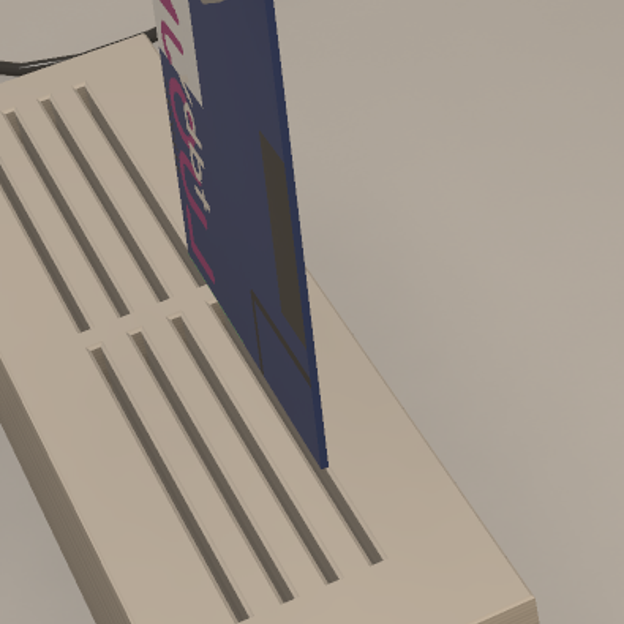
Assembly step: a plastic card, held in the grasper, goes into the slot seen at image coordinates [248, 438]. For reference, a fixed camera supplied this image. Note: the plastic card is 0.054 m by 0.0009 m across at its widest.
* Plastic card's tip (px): (253, 354)
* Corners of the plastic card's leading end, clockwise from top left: (191, 260), (198, 258), (325, 462), (317, 464)
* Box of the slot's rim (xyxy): [172, 317, 335, 575]
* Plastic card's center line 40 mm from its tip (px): (212, 45)
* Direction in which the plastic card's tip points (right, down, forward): [0.05, 0.89, 0.45]
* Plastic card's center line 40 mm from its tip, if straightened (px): (186, 76)
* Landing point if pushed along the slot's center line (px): (271, 429)

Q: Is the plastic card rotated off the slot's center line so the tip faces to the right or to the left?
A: Left

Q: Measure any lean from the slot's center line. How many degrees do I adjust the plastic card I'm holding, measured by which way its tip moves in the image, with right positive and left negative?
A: 5°

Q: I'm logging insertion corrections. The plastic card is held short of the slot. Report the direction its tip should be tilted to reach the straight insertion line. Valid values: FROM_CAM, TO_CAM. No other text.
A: FROM_CAM

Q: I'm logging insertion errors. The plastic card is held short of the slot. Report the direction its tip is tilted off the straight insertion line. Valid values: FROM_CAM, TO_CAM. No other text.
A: TO_CAM

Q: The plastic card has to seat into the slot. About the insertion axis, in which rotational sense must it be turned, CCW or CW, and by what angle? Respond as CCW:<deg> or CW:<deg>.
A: CCW:3

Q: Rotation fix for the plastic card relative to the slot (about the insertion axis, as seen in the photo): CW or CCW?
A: CCW
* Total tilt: 10 degrees
